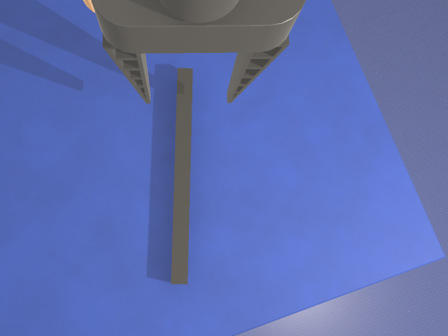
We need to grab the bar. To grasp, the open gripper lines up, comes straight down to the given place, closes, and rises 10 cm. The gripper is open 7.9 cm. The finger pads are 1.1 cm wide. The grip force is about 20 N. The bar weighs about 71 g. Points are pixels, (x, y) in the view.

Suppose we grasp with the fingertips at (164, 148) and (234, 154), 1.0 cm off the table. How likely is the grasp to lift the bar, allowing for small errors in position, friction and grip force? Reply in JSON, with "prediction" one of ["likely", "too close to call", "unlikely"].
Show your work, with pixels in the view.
Way in: clear.
The fingers overlap it by 0.9 cm from their tips.
Width at the pads: 1.8 cm
Once gripped, the pads press on it head-on.
Weight: about 71 g
Center of mass: (182, 173), 2.8 cm horizontally from the middle of where it's gripped
The pads can hold that.
Answer: {"prediction": "likely"}
